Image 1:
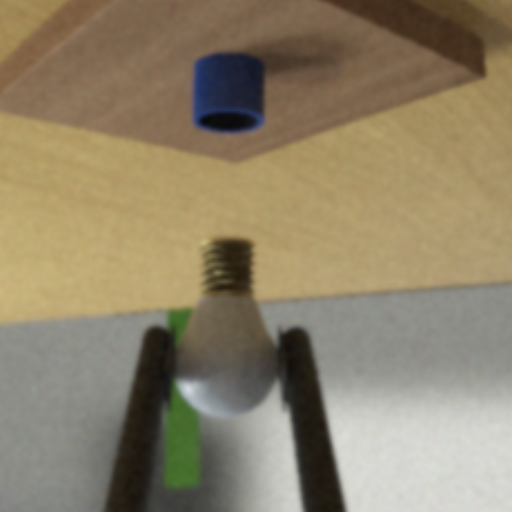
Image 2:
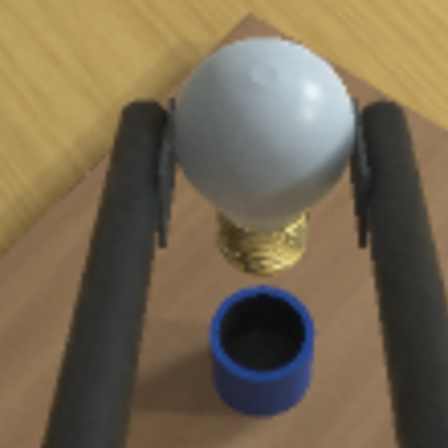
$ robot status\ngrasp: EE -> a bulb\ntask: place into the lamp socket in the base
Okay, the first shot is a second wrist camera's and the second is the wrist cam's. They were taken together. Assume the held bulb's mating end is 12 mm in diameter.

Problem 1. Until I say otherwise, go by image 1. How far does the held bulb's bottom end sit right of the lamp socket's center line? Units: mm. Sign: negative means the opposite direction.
0
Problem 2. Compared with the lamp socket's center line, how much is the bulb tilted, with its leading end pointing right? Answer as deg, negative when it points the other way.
0
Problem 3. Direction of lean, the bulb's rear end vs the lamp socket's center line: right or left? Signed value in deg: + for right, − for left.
0
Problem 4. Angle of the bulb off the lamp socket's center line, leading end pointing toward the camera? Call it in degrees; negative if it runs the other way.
0
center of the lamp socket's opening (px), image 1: [228, 121]
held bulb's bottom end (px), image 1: [227, 242]
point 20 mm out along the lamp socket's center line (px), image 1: [227, 211]
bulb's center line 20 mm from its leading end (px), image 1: [226, 338]
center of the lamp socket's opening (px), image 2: [262, 332]
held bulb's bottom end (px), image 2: [262, 239]
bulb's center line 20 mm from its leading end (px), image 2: [263, 155]
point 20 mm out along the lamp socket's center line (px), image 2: [263, 265]
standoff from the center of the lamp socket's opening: 27 mm
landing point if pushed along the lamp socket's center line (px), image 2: [260, 331]
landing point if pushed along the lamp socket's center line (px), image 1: [229, 121]
